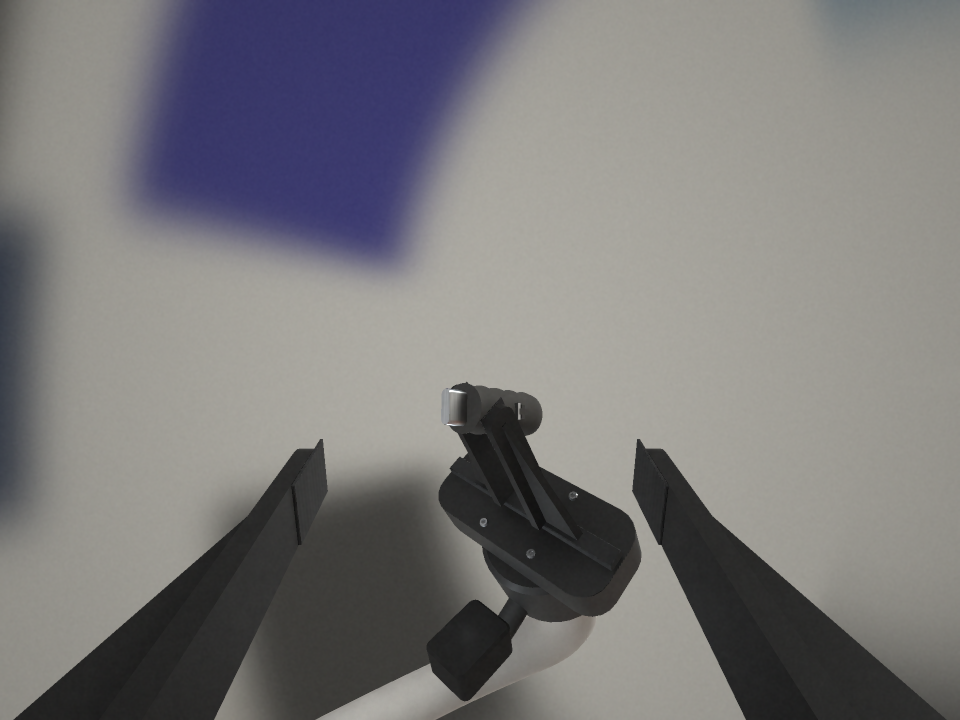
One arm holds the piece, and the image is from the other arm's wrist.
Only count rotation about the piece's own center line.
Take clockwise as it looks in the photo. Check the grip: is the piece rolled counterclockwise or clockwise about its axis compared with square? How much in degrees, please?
counterclockwise, 23 deg

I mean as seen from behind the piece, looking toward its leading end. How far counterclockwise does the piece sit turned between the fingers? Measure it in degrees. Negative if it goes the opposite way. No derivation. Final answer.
-23

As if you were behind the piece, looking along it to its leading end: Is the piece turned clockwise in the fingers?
yes

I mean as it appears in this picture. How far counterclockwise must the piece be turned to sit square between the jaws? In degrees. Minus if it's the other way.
-23
